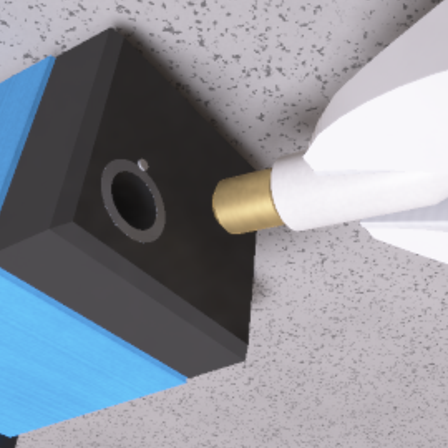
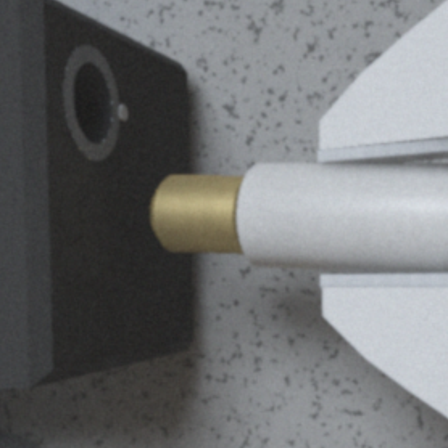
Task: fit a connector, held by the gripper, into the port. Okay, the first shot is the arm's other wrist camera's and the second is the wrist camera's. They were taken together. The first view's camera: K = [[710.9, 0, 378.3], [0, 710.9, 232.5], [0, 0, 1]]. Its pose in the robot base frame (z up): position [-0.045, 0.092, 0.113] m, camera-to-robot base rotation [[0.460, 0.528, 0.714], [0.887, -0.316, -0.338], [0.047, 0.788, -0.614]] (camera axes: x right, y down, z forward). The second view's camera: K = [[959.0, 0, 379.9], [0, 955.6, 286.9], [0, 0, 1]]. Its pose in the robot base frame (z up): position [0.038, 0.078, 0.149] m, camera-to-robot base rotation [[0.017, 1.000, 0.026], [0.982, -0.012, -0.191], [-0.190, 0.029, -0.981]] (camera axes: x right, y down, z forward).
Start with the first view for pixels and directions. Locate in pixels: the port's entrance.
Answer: (134, 200)
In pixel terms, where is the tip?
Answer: (224, 208)
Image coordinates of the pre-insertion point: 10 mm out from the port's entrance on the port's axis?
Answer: (183, 179)
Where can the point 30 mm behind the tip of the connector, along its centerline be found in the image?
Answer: (377, 174)
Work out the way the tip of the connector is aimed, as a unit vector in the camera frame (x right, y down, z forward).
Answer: [-0.91, 0.17, 0.39]
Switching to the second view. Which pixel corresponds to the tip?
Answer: (165, 213)
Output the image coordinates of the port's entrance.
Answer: (93, 103)
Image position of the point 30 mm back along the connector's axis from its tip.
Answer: (381, 218)
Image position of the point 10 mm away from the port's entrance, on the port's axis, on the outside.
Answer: (167, 99)
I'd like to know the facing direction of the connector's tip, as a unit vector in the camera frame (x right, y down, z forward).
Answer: [-0.94, -0.04, 0.33]
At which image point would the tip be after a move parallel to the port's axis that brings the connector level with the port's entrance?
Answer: (115, 214)
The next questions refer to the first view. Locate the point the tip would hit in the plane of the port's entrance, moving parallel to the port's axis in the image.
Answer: (193, 220)
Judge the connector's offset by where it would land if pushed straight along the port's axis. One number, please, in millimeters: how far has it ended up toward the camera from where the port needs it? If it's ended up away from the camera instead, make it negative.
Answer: -13.1 mm
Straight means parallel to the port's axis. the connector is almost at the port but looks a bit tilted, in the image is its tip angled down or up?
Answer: its tip is angled up.
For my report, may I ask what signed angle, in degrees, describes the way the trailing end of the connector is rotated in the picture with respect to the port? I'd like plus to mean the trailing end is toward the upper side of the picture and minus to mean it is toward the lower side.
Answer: -7.8°
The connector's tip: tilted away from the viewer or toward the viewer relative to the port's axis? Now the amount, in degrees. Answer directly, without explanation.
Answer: away, 4.5°
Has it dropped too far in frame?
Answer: Yes
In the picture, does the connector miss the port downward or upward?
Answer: It misses downward in the picture.
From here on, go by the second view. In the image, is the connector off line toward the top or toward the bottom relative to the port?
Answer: Toward the bottom
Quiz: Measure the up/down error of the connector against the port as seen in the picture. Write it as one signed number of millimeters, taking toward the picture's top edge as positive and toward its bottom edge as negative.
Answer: -14.4 mm
